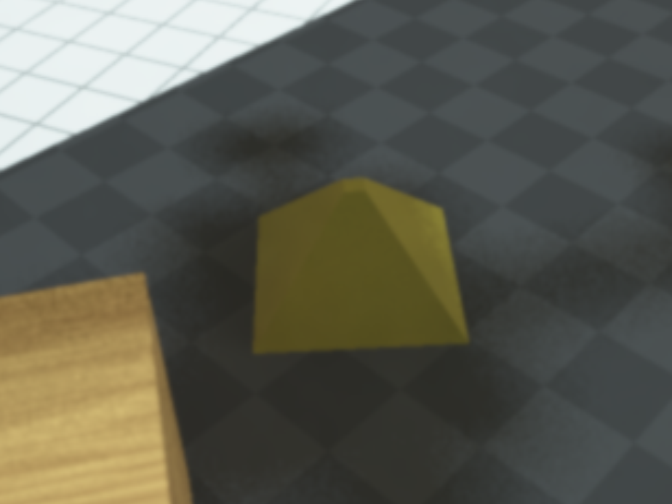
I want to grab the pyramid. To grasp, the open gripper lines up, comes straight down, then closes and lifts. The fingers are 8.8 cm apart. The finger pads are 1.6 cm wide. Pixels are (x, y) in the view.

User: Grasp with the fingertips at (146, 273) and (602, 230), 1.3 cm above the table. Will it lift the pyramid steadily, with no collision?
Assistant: No
